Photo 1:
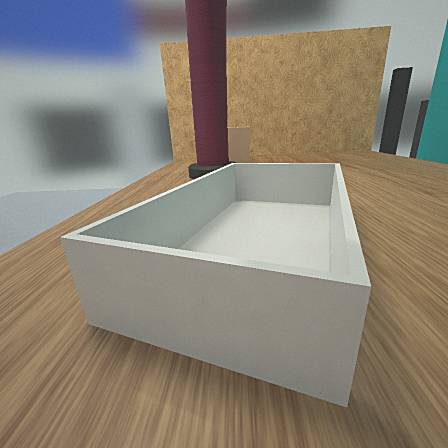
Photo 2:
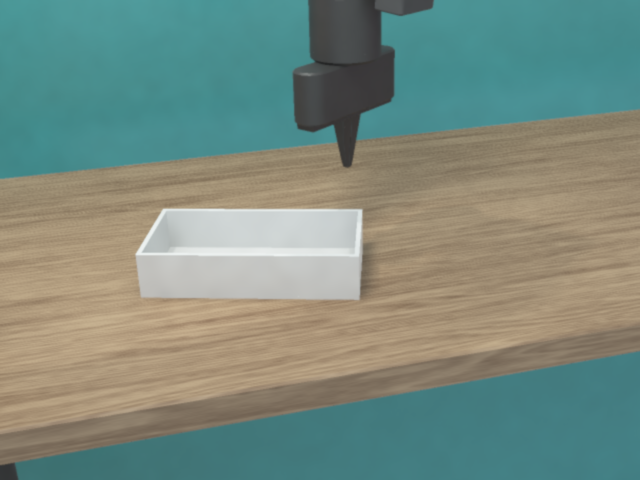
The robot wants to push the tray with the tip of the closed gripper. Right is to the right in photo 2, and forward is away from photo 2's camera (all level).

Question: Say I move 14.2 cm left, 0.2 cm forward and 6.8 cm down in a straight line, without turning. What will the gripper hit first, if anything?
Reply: Nothing
